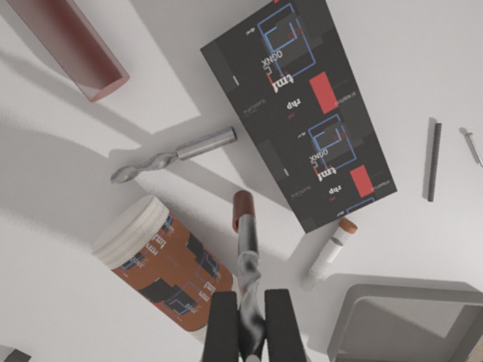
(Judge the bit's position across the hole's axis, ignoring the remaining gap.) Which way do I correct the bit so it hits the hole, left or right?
left

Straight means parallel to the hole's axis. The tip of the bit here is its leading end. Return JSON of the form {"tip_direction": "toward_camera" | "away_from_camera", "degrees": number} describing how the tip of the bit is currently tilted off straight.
{"tip_direction": "away_from_camera", "degrees": 5}

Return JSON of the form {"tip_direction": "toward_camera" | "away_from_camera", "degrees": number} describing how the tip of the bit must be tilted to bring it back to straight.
{"tip_direction": "toward_camera", "degrees": 5}

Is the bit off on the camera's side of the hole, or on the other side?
the camera's side

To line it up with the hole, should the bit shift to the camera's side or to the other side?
the other side

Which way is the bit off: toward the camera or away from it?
Toward the camera, 5.1 mm.
